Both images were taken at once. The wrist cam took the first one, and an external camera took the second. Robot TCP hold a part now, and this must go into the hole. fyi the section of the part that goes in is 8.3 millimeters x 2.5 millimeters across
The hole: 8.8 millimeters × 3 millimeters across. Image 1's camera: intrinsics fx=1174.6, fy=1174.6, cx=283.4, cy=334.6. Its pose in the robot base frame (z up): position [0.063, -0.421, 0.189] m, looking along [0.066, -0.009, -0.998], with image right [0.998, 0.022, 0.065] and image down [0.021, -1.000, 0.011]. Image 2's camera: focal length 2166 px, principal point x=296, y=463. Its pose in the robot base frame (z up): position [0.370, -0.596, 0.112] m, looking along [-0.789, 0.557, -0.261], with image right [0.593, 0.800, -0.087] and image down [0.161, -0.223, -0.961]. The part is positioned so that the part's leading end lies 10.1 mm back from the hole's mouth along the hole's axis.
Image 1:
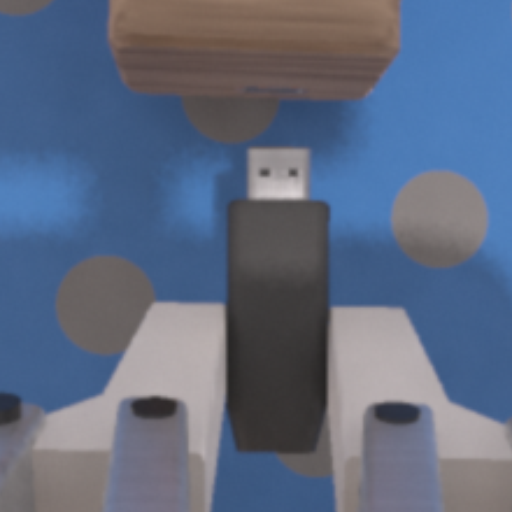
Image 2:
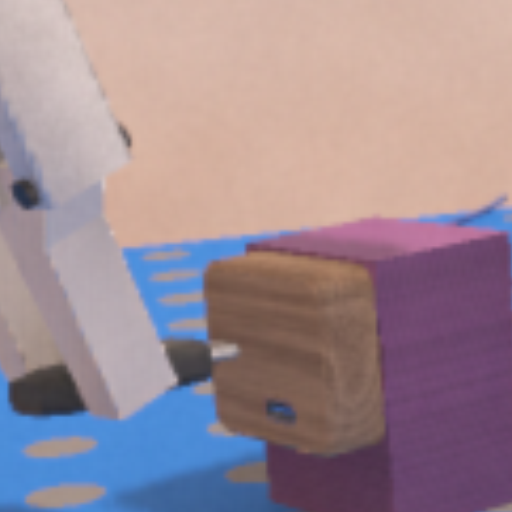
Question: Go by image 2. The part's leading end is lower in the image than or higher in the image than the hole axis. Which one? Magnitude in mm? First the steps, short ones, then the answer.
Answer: Tip at x=225, y=349, hole at x=279, y=410
Gap along the axis ≈ 10.1 mm
Pushed straight in, it lands at x=273, y=338
Its miss has a component of 71.7 px up in the image
Scale that way ≈ 5.77 px/mm
Offset = 71.7 / 5.77 = 12.4 mm
So: Higher, 12.4 mm
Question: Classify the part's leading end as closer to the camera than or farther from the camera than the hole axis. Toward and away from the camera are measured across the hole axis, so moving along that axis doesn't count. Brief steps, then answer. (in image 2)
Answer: Image 2: tip at x=225, y=349, hole at x=279, y=410
Image 1: tip at x=279, y=148, hole at x=271, y=90
Let g be the gap along the axis, d the offset away from image 2's camera, and s the offset downward in image 2
s ≈ -12.4 mm
In image 2 it looks 6.1 mm out along the axis: 0.83 g + 0.56 d + 0.01 s = 6.1
In image 1 it looks 1.1 mm across the axis (right is positive): -0.98 d + 0.22 s = 1.1
Solving: g = 10.1 mm, d = -3.9 mm
So: Closer
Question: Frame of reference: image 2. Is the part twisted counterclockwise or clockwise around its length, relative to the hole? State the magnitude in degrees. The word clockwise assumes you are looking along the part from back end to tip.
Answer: Counterclockwise, 3 deg
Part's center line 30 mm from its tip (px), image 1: x=276, y=378
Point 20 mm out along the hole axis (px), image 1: x=268, y=232
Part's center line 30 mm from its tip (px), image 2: x=74, y=386
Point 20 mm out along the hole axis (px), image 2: x=183, y=435
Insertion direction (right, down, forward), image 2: [0.80, -0.22, 0.56]
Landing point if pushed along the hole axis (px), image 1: x=281, y=70
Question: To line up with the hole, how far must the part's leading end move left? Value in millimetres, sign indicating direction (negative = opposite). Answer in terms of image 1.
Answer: 1.2
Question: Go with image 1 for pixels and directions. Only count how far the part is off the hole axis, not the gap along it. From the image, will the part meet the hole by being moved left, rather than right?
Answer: Yes
